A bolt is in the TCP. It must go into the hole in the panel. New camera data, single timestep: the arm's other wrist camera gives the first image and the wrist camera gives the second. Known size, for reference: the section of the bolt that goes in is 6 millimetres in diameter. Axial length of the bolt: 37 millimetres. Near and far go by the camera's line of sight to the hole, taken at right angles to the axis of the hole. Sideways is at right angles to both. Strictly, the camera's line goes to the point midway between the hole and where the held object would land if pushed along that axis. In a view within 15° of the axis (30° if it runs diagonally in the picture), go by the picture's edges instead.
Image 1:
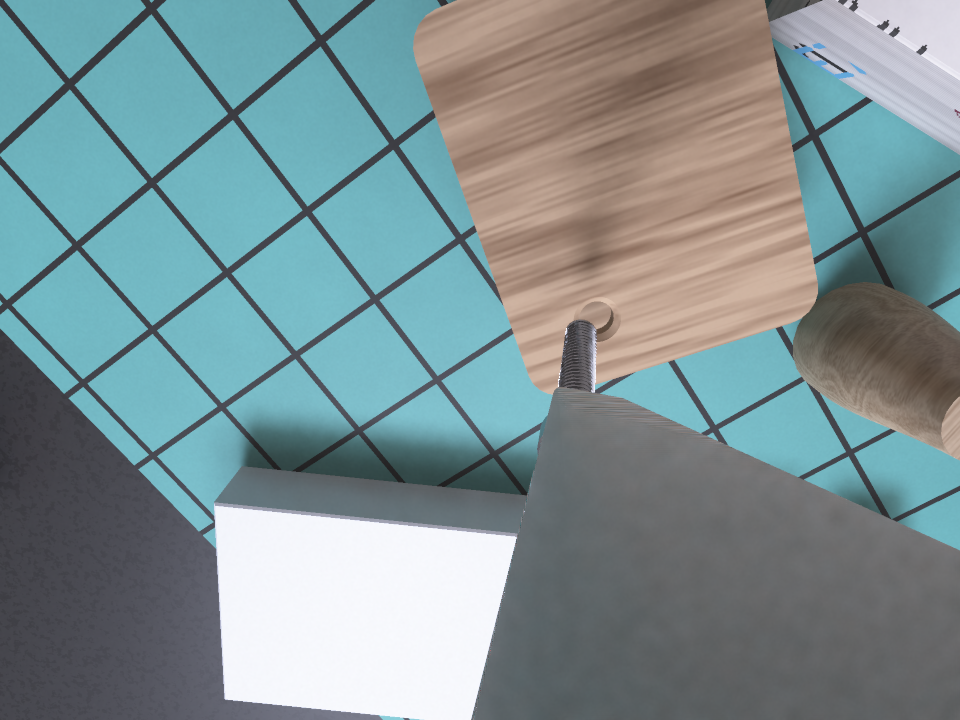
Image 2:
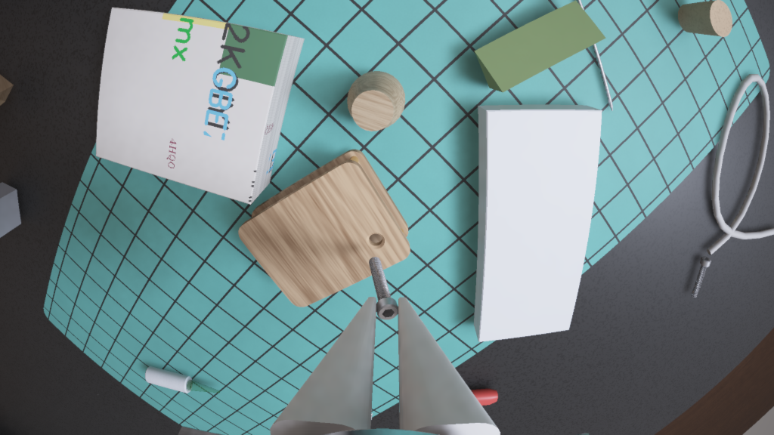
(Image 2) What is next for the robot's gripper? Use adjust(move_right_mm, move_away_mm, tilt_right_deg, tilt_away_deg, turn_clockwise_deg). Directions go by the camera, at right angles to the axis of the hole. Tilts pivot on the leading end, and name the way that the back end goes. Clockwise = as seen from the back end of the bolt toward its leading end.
adjust(-0.3, -4.9, -12, -6, 0)
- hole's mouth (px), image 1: (597, 319)
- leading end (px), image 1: (581, 332)
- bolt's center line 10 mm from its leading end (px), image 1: (578, 359)
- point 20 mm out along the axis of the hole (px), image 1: (613, 351)
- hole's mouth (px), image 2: (375, 241)
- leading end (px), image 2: (374, 261)
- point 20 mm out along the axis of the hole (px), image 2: (373, 260)
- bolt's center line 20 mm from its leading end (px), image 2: (381, 287)
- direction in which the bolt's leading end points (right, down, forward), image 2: [-0.18, -0.50, 0.84]
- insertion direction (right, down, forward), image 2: [0.01, -0.41, 0.91]
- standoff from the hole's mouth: 12.2 mm
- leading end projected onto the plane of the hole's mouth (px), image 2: (375, 249)
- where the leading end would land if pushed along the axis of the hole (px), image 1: (574, 314)
